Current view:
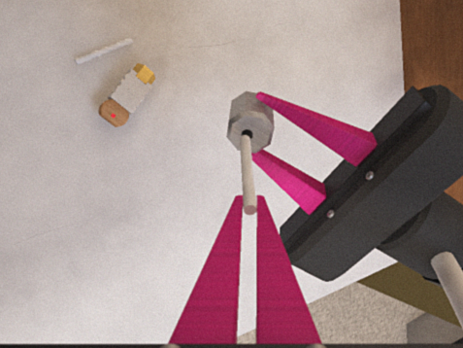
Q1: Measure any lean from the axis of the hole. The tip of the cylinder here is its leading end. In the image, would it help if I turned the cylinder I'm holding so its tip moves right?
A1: Yes
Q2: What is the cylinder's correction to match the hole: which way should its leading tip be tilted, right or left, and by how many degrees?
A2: Right, 3.8 degrees
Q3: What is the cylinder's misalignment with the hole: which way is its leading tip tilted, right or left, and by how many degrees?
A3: Left, 3.8 degrees
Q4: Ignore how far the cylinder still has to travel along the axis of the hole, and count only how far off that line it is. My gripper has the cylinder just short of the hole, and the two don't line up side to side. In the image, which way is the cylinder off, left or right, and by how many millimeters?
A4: Left, 1.0 mm
